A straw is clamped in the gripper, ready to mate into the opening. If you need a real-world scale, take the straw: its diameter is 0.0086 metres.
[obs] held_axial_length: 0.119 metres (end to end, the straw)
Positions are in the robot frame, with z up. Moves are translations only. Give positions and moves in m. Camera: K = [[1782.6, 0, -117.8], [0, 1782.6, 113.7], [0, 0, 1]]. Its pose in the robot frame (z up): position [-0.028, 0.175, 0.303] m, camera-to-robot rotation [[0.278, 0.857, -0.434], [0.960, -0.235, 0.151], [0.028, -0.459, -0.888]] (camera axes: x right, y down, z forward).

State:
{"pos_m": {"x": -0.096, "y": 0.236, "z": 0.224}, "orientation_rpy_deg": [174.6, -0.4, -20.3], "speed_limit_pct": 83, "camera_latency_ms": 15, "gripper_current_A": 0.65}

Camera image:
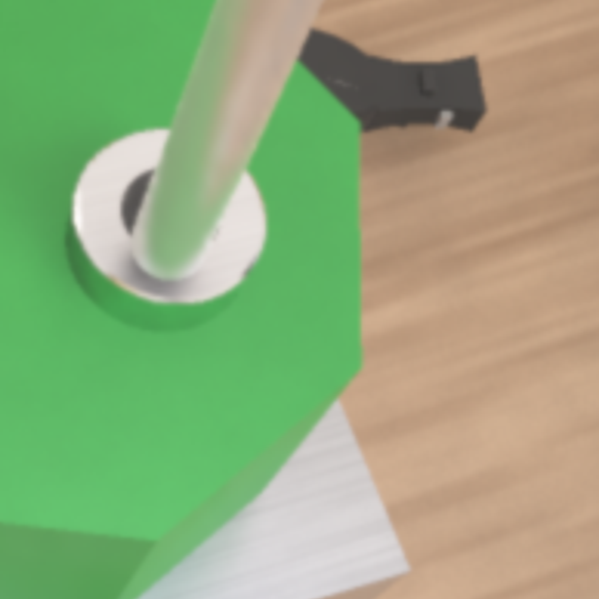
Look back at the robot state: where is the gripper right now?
{"x": -0.096, "y": 0.236, "z": 0.224}

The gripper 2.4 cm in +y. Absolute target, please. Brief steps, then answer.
Now at {"x": -0.096, "y": 0.236, "z": 0.224}
Move by {"x": 0.000, "y": 0.024, "z": 0.000}
x: -0.096 + 0.000 = -0.096
y: 0.236 + 0.024 = 0.260
z: 0.224 + 0.000 = 0.224
Answer: {"x": -0.096, "y": 0.260, "z": 0.224}

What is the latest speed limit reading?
83%
